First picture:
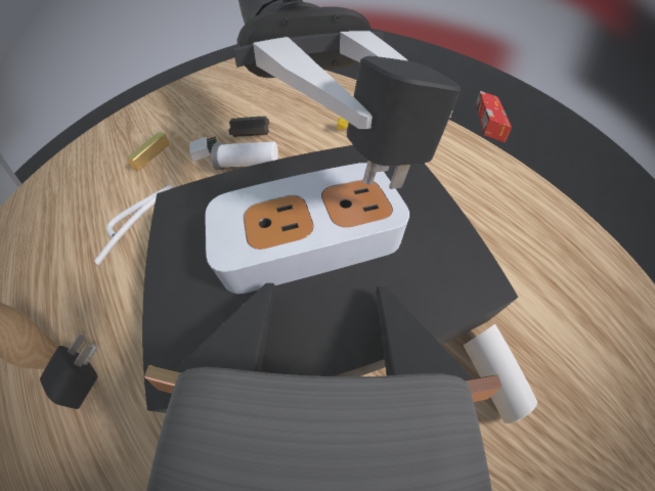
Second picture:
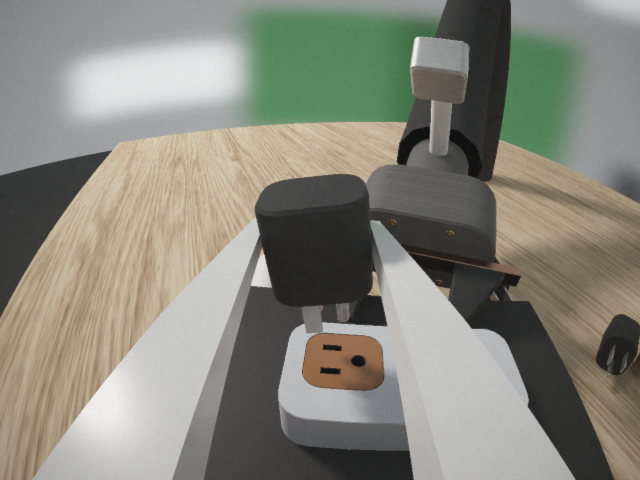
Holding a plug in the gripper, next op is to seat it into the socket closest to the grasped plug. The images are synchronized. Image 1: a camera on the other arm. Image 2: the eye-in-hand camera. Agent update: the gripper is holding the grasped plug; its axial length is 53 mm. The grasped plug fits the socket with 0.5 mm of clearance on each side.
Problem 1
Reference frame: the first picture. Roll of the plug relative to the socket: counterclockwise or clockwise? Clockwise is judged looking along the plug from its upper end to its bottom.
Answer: Counterclockwise

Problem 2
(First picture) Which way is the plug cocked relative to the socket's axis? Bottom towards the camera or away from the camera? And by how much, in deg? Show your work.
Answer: If it were straight, the plug would be seen about 50° from end-on
It's seen about 54° from end-on
Its upper end leans 54 - 50 = 4° away from the camera, so its bottom points towards the camera
So: 4 degrees towards

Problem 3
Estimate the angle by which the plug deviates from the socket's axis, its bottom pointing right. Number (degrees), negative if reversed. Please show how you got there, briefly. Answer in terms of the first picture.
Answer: Bottom at (378, 180)
50 mm back along its center line: (410, 76)
If it were straight, that would be at (393, 75)
The difference has a component of 17.7 px right
At about 2.83 px/mm, that's 17.7 / 2.83 = 6.3 mm
Its upper end leans asin(6.3 / 50) = 7° that way, so its bottom points left
So: -7

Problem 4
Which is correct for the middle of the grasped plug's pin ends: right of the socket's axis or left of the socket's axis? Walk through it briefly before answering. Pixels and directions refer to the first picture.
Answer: Bottom at (378, 180), socket at (356, 201)
Gap along the axis ≈ 16.8 mm
Pushed straight in, it lands at (374, 205)
Its miss has a component of 18.4 px right
Scale that way ≈ 1.99 px/mm
Offset = 18.4 / 1.99 = 9.2 mm
So: Right

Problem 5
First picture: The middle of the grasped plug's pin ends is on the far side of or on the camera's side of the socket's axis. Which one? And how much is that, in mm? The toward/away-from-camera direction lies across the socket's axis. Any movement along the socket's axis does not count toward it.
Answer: 1.4 mm to the camera's side
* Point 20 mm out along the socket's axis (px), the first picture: (359, 170)
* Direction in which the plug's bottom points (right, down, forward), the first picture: [-0.12, 0.61, 0.78]
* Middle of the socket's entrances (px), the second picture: (344, 359)
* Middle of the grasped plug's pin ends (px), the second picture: (328, 319)
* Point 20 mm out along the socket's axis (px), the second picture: (348, 325)
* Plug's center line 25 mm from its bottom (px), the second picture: (321, 266)
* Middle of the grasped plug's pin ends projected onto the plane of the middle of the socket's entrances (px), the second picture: (326, 348)
